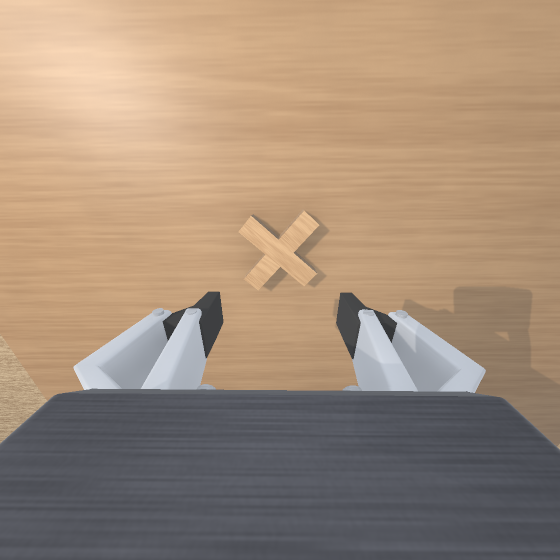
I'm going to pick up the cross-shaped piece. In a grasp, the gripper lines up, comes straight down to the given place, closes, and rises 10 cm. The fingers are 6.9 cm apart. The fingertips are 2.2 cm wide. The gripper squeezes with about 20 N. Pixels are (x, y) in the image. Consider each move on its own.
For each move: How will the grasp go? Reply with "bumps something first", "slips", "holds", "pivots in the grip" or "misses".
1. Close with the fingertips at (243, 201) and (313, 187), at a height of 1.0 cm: misses
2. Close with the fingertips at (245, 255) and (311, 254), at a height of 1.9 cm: misses
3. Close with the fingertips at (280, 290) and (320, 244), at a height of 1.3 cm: holds
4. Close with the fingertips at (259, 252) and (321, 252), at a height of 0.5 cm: bumps something first
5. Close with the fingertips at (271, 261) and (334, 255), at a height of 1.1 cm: bumps something first
